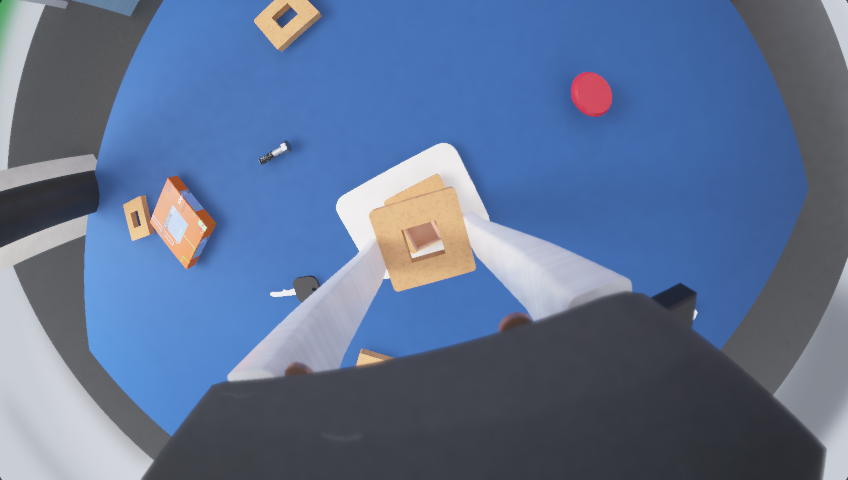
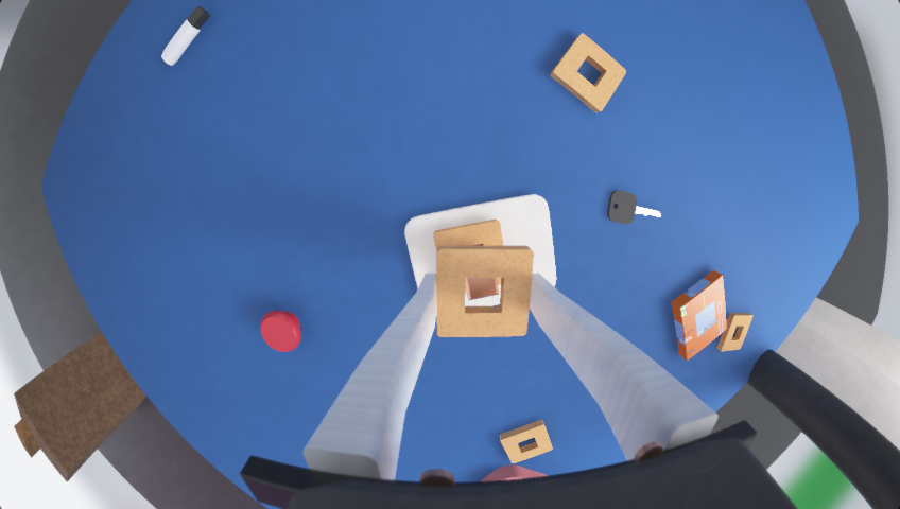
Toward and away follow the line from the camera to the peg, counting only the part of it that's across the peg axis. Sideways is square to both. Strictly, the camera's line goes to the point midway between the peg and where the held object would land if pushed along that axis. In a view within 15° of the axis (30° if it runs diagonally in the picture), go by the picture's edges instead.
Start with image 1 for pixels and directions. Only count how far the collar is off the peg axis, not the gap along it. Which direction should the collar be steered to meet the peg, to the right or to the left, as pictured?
It should be steered to the left.
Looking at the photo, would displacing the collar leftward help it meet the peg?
Yes
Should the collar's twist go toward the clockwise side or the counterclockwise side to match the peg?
counterclockwise
